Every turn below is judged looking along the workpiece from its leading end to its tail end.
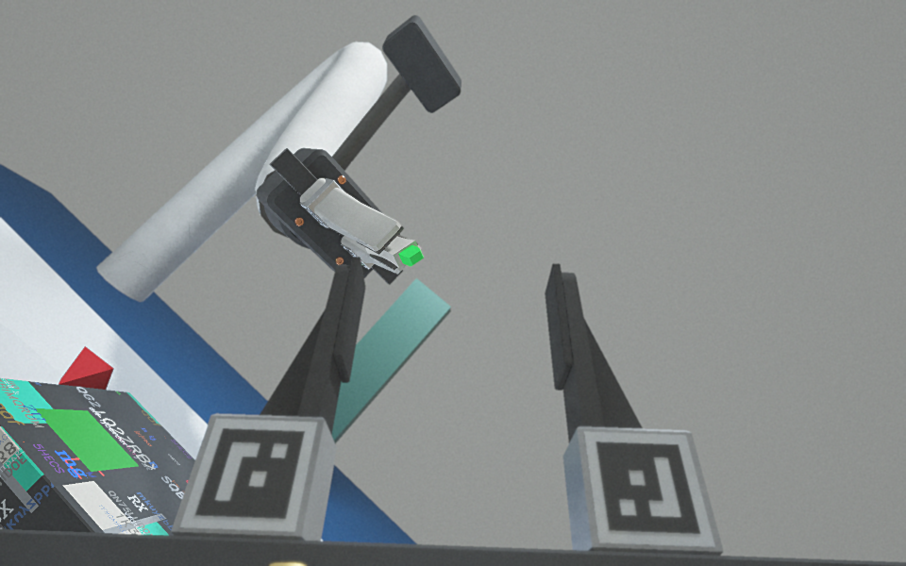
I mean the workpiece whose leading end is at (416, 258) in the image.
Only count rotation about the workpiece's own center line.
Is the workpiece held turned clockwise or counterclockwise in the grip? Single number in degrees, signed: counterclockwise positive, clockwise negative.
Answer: -16
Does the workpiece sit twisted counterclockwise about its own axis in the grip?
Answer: No
